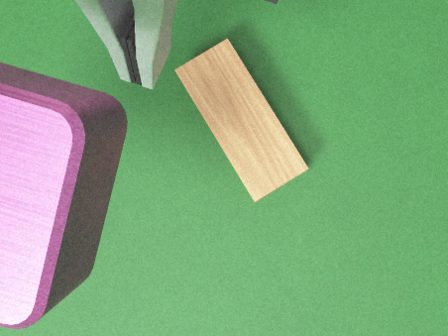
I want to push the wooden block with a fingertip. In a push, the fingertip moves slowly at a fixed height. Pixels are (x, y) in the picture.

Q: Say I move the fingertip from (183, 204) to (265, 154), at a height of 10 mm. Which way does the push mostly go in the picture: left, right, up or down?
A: right

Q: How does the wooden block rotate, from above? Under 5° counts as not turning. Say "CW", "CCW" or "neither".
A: CCW
